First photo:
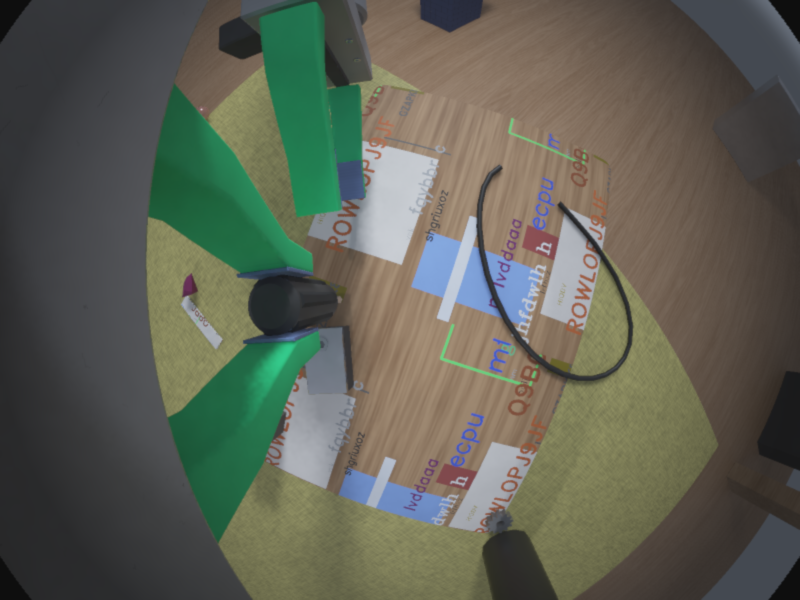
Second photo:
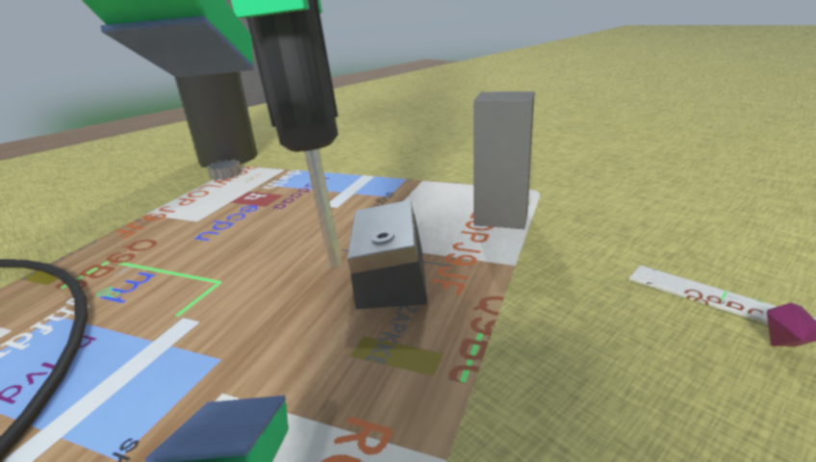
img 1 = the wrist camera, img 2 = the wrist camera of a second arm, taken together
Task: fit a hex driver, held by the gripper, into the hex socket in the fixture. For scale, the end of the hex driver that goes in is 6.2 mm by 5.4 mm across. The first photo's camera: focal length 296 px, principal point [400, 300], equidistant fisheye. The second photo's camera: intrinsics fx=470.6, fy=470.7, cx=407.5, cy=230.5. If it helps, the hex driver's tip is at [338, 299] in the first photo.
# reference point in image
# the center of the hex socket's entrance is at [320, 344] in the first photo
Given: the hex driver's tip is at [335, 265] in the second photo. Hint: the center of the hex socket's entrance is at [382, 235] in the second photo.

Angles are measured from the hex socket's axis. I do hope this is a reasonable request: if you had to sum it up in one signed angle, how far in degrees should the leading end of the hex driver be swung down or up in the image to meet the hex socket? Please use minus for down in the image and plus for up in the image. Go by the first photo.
-4.4°
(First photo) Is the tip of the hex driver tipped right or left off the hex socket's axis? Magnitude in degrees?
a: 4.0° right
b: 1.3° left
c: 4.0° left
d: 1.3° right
a
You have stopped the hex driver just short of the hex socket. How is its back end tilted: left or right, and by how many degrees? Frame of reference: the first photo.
Left, 4.0°
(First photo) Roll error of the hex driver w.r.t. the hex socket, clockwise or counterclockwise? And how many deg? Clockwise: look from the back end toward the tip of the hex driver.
Can't tell exactly from this view: somewhere between 3.0° clockwise and 29.0° counterclockwise. I'd look again from closer, or from another side.
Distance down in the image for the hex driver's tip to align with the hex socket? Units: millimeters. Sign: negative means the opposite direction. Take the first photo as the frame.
37.4
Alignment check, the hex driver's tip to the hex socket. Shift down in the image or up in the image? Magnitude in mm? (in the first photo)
37.4 mm down
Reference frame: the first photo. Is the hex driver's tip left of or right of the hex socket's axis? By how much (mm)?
16.4 mm right
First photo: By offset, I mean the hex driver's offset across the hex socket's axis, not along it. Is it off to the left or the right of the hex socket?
right
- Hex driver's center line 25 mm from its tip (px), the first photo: [331, 300]
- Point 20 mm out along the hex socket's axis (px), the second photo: [374, 200]
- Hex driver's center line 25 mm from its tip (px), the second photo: [324, 213]
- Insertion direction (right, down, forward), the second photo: [0.20, 0.87, 0.45]
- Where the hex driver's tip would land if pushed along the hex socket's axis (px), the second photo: [340, 280]
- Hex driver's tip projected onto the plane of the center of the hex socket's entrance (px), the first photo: [340, 300]
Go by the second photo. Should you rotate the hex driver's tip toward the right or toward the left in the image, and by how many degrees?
Toward the right, 5.0°
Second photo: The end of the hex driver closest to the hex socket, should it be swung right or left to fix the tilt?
It should be swung right.
